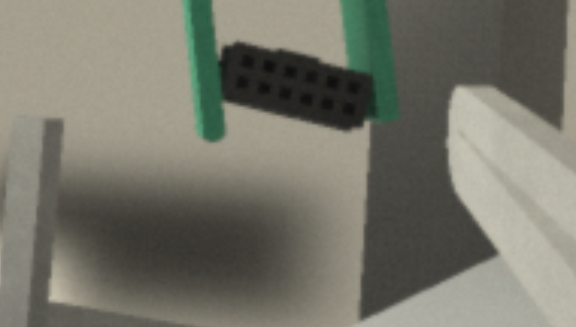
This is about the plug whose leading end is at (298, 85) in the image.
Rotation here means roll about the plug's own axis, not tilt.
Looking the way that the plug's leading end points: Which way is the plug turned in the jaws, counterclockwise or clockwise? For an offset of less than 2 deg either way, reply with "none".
Counterclockwise
